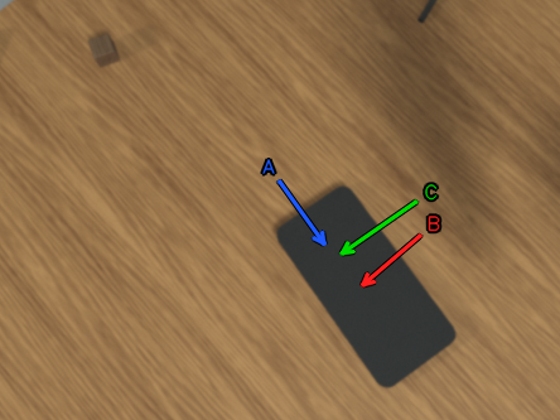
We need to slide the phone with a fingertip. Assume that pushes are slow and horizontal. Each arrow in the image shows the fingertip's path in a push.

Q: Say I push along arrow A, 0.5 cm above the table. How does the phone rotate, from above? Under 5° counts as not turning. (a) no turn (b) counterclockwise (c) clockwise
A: a
